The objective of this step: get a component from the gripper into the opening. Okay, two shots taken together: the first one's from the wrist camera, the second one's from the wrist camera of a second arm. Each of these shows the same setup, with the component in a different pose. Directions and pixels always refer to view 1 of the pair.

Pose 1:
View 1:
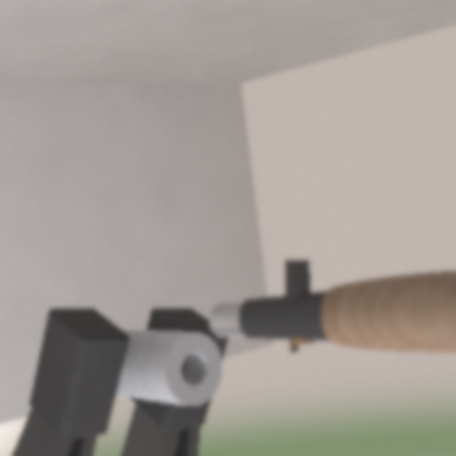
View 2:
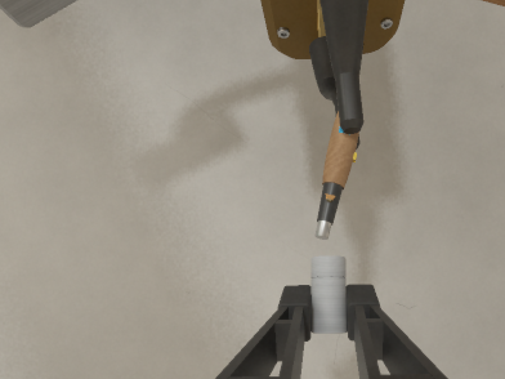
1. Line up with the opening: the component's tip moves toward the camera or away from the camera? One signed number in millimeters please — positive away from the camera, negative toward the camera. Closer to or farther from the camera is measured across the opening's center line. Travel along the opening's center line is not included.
2.8
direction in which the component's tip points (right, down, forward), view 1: [-0.71, 0.04, 0.70]

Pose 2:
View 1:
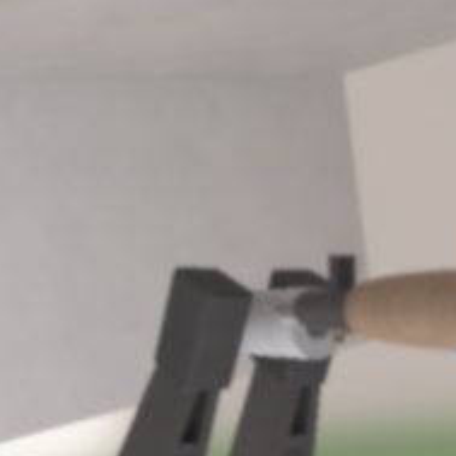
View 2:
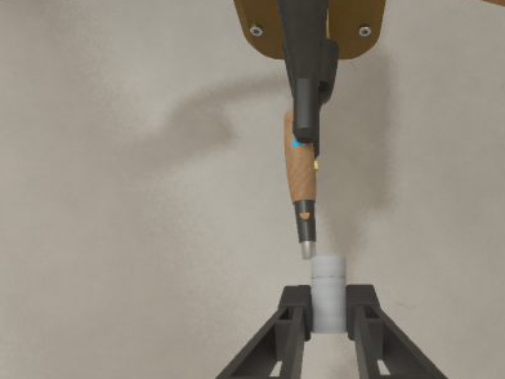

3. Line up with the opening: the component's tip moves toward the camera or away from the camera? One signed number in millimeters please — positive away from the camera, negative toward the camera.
6.3
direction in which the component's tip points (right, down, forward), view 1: [-0.37, 0.00, 0.93]

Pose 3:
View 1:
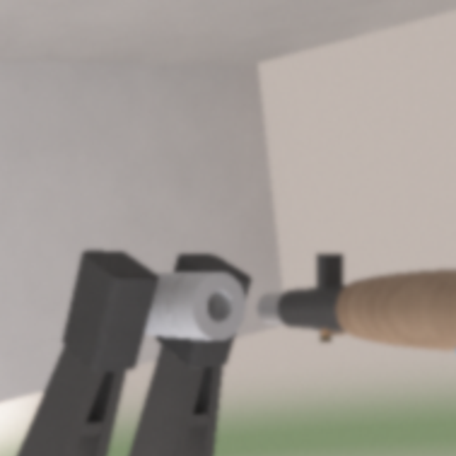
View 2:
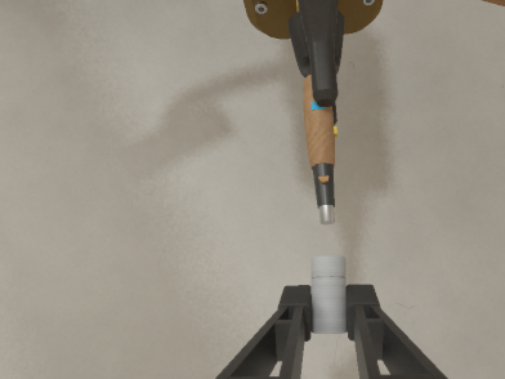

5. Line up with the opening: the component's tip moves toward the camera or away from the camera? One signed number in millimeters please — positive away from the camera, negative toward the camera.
0.0
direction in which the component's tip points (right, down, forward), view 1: [-0.46, 0.00, 0.89]

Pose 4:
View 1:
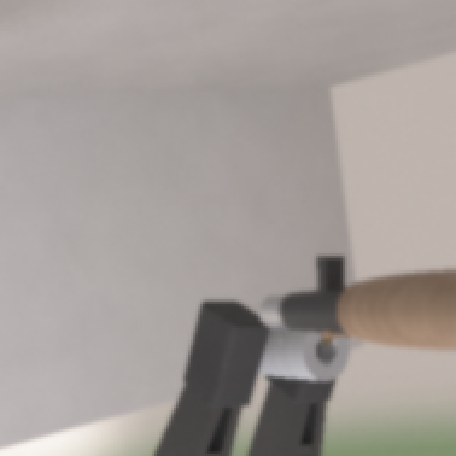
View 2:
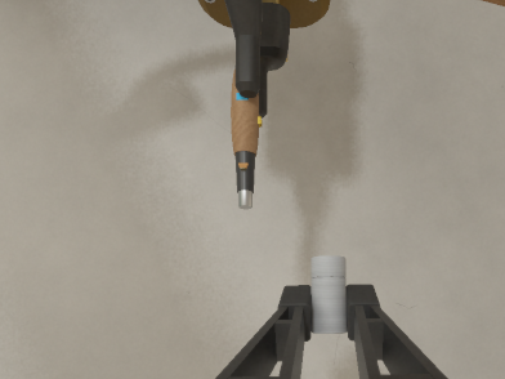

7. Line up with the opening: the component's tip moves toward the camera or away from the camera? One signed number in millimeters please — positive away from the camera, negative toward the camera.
28.6
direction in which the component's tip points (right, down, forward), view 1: [-0.45, 0.01, 0.89]

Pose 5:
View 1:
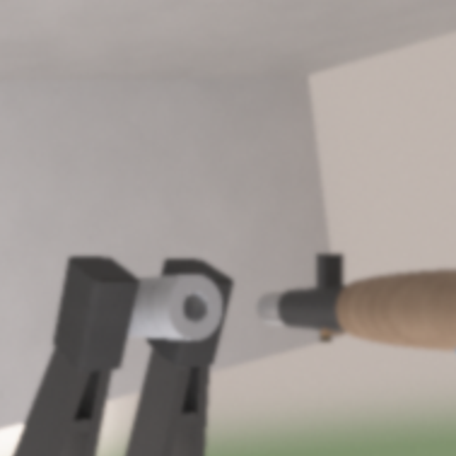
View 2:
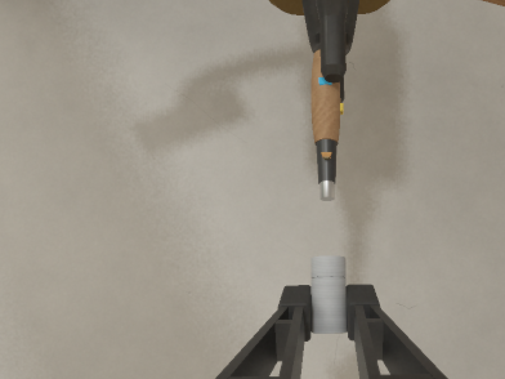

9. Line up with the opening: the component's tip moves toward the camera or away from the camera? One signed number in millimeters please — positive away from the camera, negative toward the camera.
0.0
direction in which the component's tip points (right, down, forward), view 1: [-0.46, 0.00, 0.89]

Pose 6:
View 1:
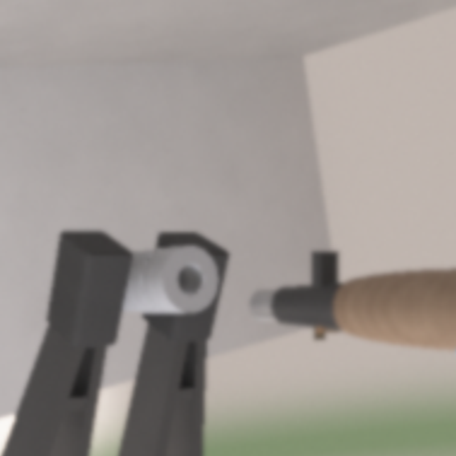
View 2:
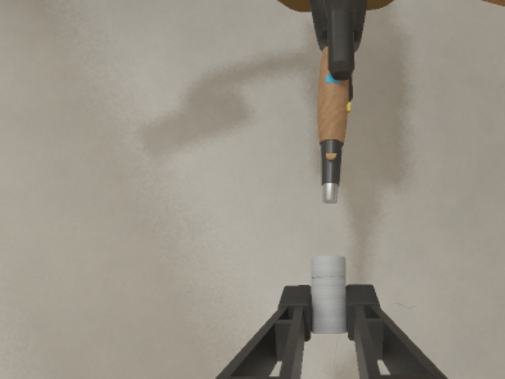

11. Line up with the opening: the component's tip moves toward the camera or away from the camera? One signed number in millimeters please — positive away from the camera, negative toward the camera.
-0.9
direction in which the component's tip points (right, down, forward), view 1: [-0.50, -0.01, 0.87]
